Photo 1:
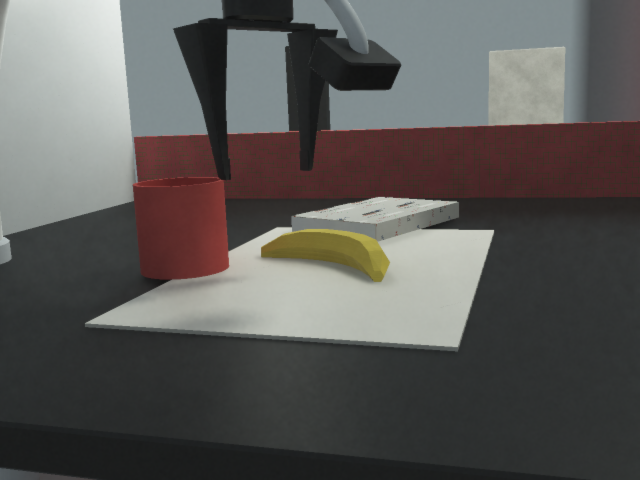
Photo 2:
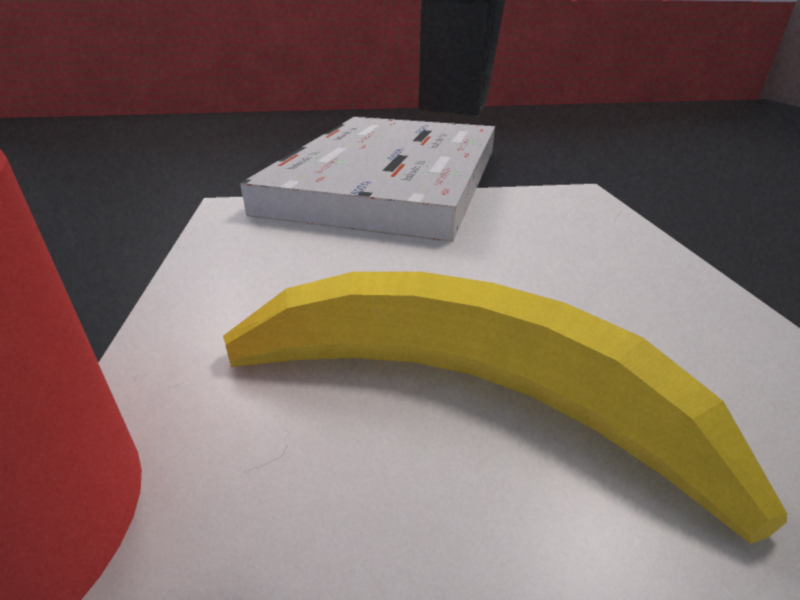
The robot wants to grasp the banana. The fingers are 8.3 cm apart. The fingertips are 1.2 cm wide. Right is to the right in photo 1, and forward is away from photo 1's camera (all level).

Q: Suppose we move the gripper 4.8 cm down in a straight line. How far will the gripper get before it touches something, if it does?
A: All the way
